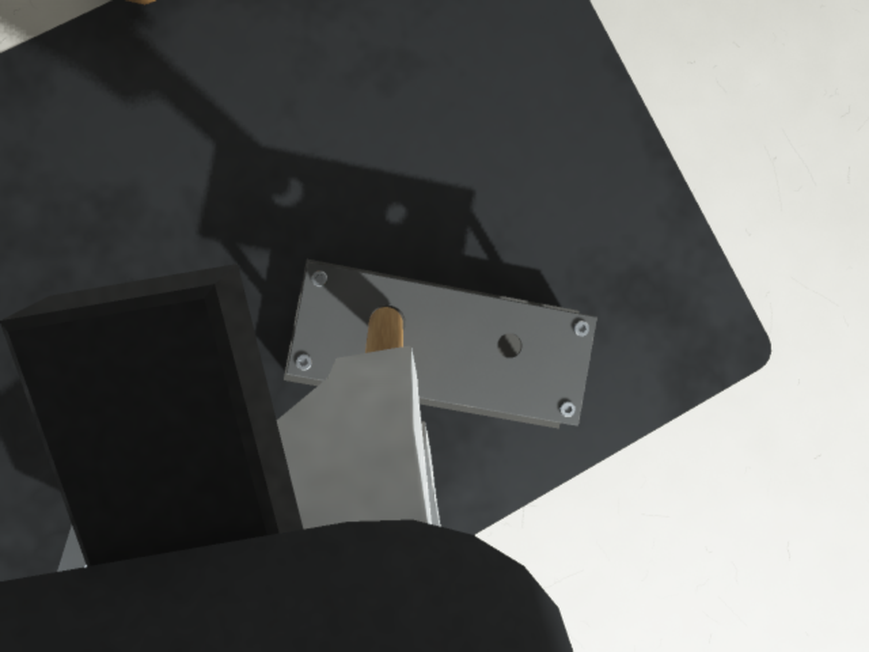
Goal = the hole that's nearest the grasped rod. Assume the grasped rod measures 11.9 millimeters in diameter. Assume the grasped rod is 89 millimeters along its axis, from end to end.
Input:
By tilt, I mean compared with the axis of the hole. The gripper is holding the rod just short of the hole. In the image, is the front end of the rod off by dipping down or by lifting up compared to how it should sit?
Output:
up

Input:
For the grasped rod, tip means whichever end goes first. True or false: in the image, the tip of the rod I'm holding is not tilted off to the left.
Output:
True
